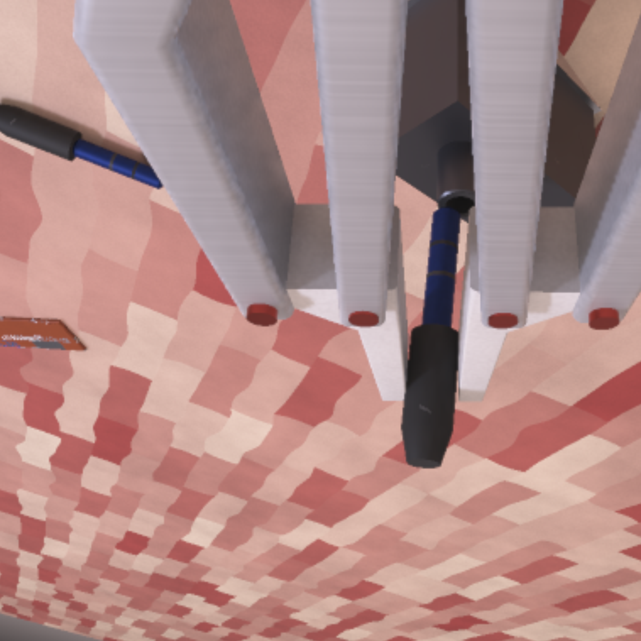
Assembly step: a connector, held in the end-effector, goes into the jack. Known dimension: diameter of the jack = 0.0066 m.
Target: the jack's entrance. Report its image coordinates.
(460, 205)

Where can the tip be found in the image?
(447, 212)

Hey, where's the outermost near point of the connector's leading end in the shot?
(446, 206)

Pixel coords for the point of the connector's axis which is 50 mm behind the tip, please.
(427, 426)

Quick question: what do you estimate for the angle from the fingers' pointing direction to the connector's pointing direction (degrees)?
90.3°

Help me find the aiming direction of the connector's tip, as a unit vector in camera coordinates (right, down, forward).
[0.08, -0.93, 0.36]

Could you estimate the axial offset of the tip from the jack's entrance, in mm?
2 mm

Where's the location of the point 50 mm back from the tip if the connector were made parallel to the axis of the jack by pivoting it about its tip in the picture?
(446, 426)

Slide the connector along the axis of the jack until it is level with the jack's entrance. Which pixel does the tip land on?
(447, 207)

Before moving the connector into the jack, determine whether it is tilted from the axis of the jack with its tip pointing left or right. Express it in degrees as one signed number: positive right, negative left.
4.3

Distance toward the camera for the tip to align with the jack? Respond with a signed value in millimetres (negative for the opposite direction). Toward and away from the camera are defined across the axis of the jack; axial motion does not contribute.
1

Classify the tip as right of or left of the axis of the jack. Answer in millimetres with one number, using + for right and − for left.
-3
